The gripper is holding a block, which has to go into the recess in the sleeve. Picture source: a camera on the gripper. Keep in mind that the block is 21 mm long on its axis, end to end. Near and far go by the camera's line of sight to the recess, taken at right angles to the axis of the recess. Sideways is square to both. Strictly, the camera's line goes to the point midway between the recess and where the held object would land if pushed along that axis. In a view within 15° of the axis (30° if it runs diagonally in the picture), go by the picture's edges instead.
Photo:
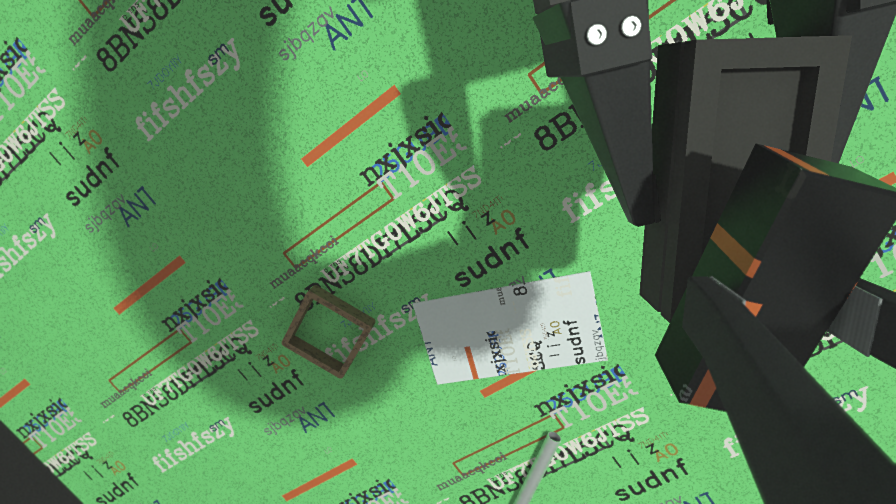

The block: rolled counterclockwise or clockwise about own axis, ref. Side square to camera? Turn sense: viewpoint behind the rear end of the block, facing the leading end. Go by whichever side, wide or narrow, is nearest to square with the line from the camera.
Counterclockwise
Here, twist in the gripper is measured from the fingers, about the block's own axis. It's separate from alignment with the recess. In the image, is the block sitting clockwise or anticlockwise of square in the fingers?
clockwise
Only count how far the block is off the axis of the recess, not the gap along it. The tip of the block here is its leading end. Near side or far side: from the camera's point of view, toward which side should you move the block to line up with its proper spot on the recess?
Far side
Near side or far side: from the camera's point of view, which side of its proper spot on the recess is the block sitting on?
Near side
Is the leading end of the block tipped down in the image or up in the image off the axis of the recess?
Up
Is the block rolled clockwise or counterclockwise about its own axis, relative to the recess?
Clockwise
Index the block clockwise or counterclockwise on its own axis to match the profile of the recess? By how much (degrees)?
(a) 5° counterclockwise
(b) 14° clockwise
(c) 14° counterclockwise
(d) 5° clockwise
c
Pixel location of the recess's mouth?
(754, 189)
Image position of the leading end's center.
(743, 267)
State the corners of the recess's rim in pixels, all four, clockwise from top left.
(721, 69), (819, 66), (784, 294), (696, 299)
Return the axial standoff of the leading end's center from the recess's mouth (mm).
13.5
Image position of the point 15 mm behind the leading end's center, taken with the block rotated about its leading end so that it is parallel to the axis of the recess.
(781, 288)
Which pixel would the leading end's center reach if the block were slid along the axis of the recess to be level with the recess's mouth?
(714, 251)
